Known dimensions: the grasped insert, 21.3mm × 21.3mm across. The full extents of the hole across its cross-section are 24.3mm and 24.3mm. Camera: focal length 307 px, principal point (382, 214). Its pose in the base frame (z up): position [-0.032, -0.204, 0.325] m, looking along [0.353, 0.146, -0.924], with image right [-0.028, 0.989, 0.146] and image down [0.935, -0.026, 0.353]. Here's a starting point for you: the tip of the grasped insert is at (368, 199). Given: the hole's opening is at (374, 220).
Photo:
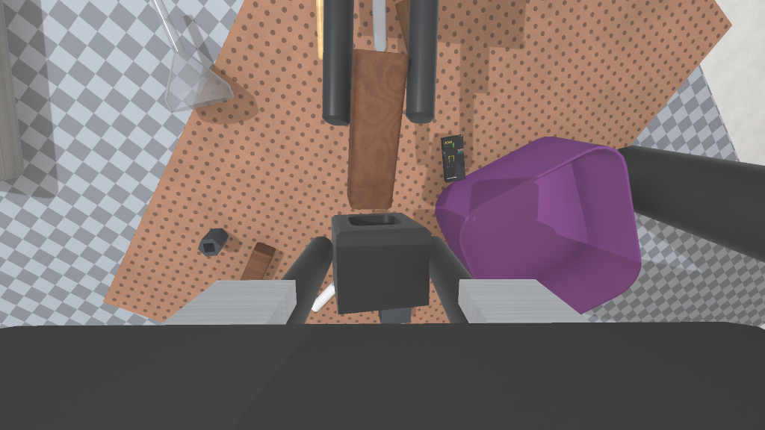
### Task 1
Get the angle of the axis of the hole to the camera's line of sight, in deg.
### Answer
79°
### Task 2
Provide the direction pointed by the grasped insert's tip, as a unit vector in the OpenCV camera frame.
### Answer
[-0.09, 0.88, 0.47]
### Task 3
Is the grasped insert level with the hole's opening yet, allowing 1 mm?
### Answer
no
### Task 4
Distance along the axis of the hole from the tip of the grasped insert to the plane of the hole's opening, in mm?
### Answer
8.4 mm
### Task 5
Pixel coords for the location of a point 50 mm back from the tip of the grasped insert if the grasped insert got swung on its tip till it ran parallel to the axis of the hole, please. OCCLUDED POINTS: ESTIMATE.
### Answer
(367, 100)
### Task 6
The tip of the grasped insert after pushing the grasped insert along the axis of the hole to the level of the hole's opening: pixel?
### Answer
(368, 215)
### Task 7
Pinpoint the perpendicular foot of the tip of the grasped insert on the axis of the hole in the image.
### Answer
(373, 203)
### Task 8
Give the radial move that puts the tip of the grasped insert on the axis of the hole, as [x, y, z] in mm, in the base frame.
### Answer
[-2.4, 1.2, 12.6]
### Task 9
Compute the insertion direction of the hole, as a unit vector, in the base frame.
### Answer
[0.98, 0.00, 0.18]
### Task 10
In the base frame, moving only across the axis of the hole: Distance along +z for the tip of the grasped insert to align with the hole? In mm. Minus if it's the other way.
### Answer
12.6
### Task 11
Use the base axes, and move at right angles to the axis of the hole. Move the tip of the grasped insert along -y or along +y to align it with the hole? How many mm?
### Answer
+y, 1.2 mm
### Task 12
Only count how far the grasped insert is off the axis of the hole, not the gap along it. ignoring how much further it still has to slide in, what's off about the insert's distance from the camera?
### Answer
it's too far
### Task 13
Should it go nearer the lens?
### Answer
Yes
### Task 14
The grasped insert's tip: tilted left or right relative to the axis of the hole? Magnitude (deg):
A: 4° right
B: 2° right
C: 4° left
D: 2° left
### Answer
C
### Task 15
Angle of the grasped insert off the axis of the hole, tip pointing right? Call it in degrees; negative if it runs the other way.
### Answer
-4
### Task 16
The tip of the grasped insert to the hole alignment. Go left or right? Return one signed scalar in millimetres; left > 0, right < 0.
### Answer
-2.6
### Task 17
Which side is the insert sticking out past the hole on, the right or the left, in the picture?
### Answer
left
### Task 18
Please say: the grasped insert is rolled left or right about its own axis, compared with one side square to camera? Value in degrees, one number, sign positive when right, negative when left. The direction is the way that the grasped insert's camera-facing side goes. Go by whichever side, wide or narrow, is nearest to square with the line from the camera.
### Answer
12
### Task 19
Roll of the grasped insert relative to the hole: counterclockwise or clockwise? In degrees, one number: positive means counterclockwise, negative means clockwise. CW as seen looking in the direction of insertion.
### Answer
1
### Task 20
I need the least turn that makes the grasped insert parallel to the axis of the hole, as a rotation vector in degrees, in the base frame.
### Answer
[0, -19, 2]
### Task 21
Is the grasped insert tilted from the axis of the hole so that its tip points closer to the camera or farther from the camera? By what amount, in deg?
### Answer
farther, 18°
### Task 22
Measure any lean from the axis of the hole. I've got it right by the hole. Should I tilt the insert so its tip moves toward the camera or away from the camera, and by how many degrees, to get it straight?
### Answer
Tip toward the camera, 18°
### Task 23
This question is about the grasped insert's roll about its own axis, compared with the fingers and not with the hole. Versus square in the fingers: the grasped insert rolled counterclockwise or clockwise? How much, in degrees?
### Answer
counterclockwise, 27°
